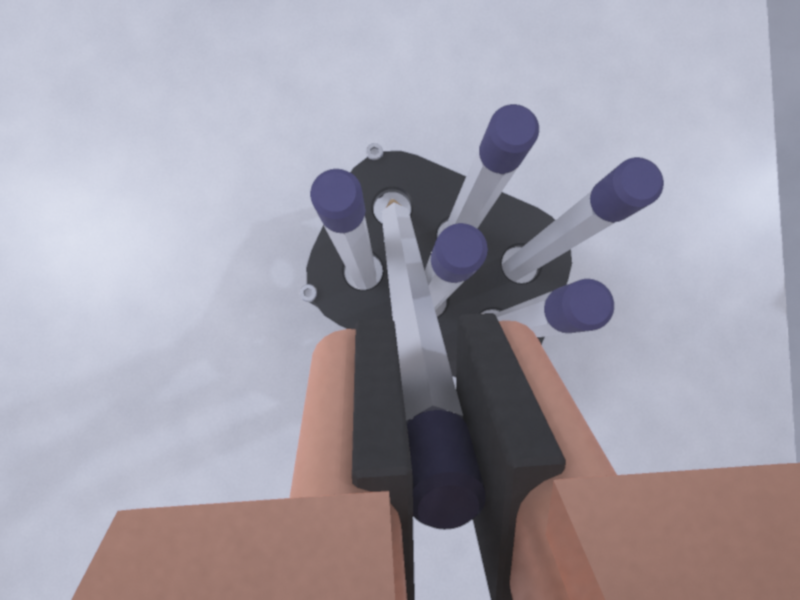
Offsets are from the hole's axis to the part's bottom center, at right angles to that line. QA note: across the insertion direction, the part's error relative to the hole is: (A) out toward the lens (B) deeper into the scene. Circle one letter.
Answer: B
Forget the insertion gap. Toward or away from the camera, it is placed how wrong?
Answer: Too far away from the camera
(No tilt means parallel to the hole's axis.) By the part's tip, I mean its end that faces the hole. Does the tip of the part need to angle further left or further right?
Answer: Further right
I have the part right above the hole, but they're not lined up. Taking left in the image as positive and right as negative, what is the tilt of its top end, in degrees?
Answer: -3°
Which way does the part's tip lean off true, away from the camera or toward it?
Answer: Away
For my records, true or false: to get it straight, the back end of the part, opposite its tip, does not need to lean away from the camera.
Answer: False
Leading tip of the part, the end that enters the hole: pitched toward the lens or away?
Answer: Away
